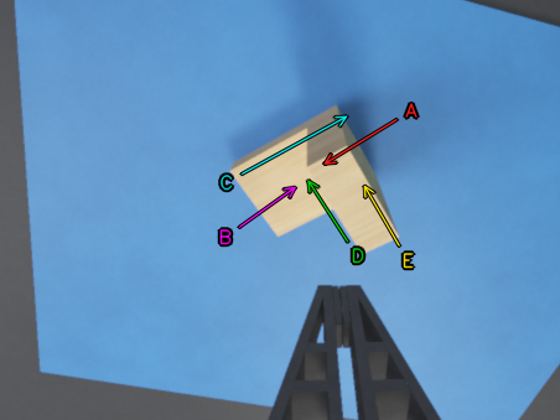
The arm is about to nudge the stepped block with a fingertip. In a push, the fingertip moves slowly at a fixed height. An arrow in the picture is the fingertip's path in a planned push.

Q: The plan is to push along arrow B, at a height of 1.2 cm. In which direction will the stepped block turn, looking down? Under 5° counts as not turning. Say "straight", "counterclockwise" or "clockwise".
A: straight
